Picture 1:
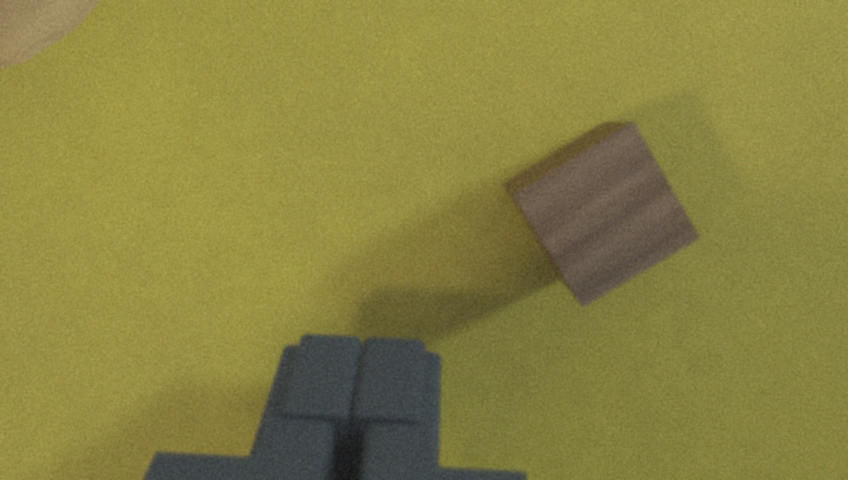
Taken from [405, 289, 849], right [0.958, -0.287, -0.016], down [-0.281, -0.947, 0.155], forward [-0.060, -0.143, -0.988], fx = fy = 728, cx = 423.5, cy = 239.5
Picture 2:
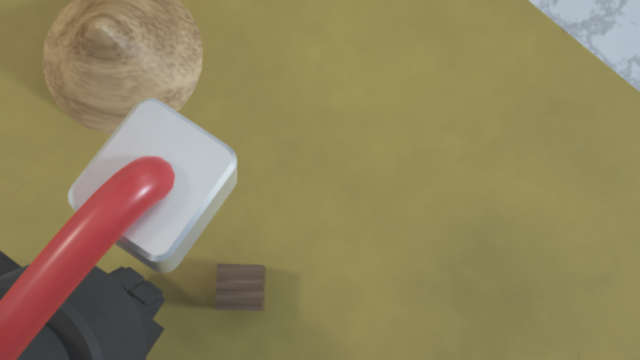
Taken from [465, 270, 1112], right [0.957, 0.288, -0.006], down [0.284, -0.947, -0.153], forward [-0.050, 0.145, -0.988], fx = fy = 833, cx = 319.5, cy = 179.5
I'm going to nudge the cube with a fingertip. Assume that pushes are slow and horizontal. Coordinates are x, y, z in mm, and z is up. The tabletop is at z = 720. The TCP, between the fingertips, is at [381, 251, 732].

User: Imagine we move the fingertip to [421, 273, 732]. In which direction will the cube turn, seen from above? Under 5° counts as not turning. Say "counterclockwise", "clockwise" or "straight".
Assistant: clockwise
